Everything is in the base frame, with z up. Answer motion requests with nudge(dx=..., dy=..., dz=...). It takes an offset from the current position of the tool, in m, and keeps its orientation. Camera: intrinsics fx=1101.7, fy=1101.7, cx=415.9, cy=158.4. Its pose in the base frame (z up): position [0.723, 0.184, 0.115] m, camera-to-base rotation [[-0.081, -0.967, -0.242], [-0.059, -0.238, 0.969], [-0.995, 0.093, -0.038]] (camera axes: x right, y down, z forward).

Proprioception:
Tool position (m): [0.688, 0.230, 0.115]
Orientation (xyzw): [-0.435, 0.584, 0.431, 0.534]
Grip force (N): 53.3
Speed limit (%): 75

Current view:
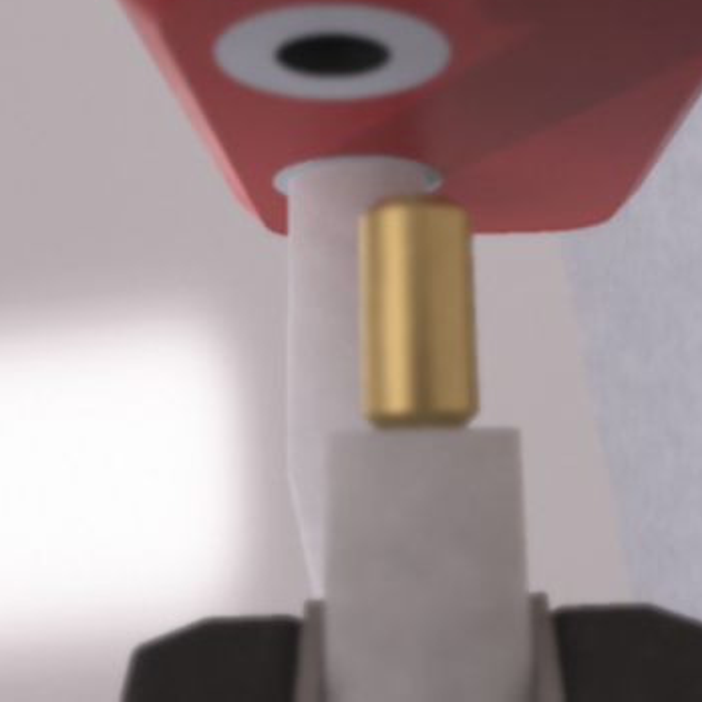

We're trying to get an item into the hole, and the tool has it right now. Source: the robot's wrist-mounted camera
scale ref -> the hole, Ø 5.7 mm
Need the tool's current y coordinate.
0.230 m
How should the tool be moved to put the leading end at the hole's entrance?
nudge(dx=0.008, dy=0.001, dz=0.003)
